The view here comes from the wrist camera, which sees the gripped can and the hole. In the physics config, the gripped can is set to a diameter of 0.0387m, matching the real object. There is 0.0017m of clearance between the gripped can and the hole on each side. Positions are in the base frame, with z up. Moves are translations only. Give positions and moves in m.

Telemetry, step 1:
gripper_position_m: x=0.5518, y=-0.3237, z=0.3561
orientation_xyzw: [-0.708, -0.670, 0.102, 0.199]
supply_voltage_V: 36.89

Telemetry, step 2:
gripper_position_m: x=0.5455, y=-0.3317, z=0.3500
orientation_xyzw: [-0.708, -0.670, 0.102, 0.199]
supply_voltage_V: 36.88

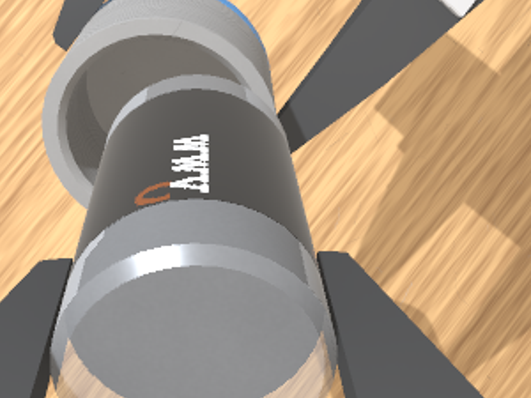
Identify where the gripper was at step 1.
x=0.5518, y=-0.3237, z=0.3561

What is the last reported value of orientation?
[-0.708, -0.670, 0.102, 0.199]

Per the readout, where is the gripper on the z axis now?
0.3500

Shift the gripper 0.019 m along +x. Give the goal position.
x=0.5645, y=-0.3317, z=0.3500
